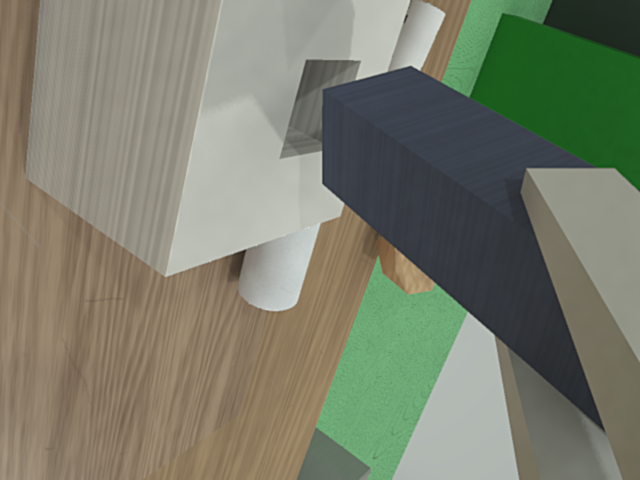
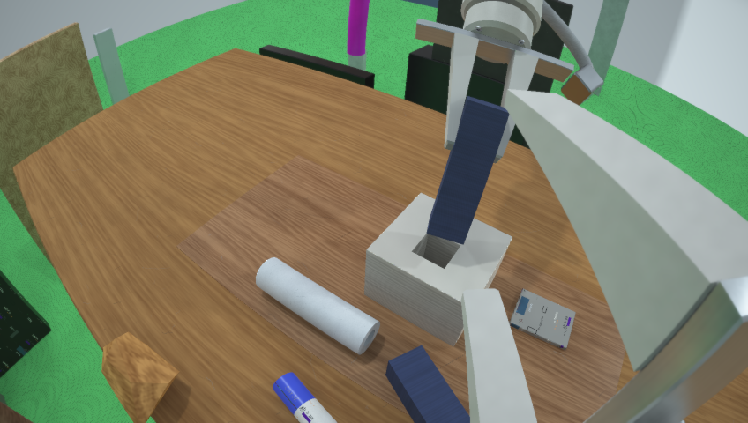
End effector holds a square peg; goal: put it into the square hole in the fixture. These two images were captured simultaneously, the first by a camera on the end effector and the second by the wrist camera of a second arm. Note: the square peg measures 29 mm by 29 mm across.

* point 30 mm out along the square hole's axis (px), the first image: [405, 147]
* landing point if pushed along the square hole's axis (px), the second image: [441, 246]
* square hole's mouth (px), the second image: [436, 248]
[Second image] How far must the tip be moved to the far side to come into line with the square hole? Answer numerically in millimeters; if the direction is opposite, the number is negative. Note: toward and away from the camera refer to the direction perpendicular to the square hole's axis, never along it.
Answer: -4
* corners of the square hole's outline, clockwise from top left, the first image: [305, 59], [361, 60], [334, 148], [279, 159]
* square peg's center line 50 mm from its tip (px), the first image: [491, 213]
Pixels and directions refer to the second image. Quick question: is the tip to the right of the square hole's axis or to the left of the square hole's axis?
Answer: right
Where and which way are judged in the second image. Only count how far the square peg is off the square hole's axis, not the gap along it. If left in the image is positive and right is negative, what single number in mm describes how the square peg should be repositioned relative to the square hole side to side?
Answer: +3 mm
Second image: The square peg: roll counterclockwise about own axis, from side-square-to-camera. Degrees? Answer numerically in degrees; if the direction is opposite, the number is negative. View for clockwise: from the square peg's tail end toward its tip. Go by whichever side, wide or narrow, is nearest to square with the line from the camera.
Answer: 6
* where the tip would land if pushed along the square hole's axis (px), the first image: [314, 101]
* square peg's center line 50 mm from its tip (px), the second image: [466, 171]
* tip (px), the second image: [445, 230]
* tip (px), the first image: [365, 125]
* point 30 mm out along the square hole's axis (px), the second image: [443, 222]
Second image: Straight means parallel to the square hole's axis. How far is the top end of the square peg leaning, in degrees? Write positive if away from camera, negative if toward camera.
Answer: +20°
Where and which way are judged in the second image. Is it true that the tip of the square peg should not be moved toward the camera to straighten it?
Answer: Yes
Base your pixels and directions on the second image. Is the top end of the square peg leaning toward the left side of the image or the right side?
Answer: Right side
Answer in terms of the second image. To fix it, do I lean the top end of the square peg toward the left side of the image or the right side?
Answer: Left side
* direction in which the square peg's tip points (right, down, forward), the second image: [-0.22, 0.88, 0.43]
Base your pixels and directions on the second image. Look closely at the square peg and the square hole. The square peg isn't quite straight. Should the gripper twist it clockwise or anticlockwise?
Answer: clockwise
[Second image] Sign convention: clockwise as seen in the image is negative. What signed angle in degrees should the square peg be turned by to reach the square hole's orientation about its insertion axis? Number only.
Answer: -20
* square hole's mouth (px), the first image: [321, 108]
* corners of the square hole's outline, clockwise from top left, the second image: [429, 229], [460, 245], [444, 268], [411, 251]
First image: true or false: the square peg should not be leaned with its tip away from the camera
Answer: true
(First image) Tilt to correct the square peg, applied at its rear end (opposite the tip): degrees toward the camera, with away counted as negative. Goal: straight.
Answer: -19°
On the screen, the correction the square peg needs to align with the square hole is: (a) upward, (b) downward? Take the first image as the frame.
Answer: (b) downward
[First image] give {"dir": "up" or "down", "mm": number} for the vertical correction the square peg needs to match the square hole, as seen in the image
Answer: {"dir": "down", "mm": 1}
